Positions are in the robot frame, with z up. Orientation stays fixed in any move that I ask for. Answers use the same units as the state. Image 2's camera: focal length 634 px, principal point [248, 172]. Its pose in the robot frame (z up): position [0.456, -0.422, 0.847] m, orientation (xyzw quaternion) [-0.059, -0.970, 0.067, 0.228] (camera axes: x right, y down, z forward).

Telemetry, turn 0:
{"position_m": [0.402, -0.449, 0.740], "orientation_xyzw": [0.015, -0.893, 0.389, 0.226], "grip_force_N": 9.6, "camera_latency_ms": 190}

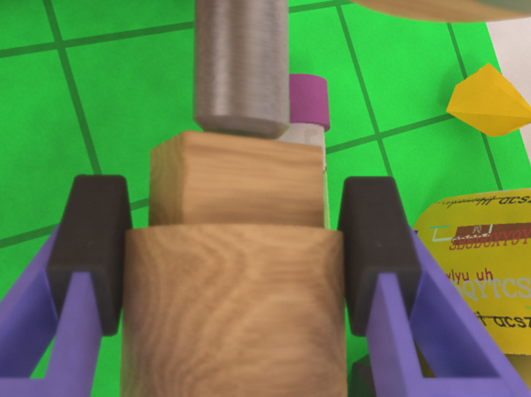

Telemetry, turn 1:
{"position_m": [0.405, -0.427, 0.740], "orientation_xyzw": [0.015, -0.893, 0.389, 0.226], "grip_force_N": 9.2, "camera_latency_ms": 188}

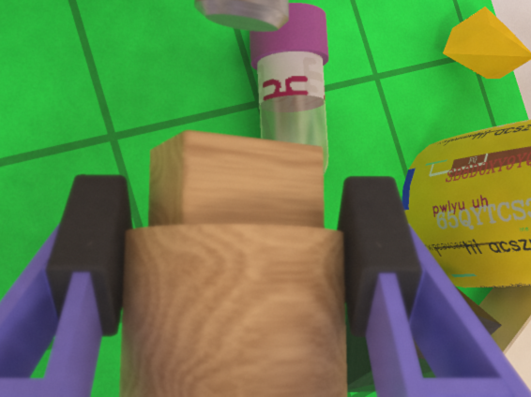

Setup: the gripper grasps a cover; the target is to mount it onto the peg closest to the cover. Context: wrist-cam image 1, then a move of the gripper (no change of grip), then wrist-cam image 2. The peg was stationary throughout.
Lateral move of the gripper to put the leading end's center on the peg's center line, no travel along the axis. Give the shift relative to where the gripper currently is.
[0.000, 0.000, 0.003]
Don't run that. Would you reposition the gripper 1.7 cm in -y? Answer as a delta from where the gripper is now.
[0.000, -0.017, 0.000]
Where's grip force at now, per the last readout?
9.2 N
